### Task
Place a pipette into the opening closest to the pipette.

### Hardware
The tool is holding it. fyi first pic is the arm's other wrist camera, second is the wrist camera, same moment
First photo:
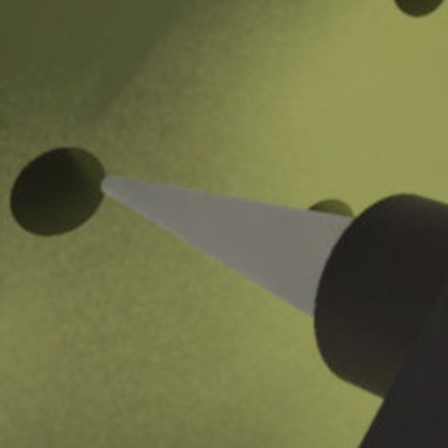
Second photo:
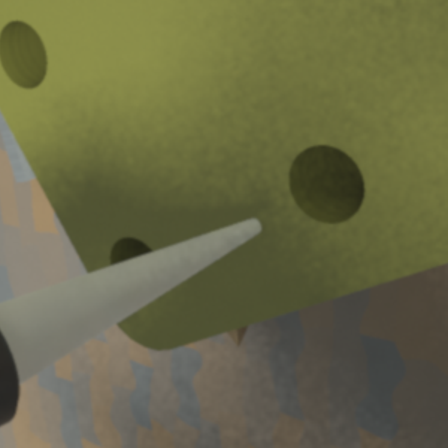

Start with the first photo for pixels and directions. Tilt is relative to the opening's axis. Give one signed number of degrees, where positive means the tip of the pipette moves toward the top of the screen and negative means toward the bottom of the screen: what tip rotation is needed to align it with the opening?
4.6
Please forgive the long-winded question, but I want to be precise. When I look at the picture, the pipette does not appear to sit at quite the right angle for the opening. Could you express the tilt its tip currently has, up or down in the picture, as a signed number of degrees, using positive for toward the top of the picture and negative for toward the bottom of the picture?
-4.6°
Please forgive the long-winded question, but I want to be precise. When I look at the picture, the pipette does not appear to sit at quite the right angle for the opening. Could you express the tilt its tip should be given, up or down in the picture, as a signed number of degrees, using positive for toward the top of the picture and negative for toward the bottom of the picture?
+4.6°
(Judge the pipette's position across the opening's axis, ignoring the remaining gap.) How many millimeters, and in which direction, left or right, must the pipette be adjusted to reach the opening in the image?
2.4 mm, left
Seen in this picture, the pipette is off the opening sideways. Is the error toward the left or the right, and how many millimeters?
Toward the right, 2.4 mm
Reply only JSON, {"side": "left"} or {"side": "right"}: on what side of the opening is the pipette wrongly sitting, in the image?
{"side": "right"}
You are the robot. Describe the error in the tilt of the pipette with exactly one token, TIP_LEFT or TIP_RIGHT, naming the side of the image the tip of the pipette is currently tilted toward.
TIP_LEFT
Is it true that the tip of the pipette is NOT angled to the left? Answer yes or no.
no
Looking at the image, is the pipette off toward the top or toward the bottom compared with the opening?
It's off toward the top of the image.
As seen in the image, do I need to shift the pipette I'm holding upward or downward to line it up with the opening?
downward
